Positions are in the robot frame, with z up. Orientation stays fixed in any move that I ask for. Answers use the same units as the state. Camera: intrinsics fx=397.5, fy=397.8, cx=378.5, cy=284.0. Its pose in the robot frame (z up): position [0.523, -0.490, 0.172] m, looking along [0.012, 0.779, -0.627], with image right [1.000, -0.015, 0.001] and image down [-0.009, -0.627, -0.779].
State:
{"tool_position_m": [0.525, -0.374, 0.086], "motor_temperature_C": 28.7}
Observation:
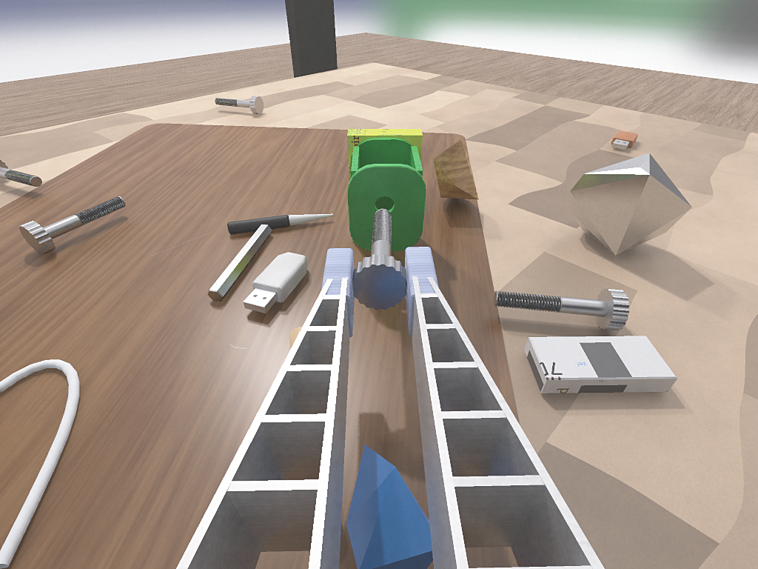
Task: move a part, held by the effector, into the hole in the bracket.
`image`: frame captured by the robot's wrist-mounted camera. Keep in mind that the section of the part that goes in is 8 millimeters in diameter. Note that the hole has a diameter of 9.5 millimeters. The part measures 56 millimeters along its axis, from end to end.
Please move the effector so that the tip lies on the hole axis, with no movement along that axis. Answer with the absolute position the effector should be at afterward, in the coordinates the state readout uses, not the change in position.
[0.526, -0.374, 0.085]
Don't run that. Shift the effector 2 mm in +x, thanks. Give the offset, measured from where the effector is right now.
[0.002, 0.000, 0.000]
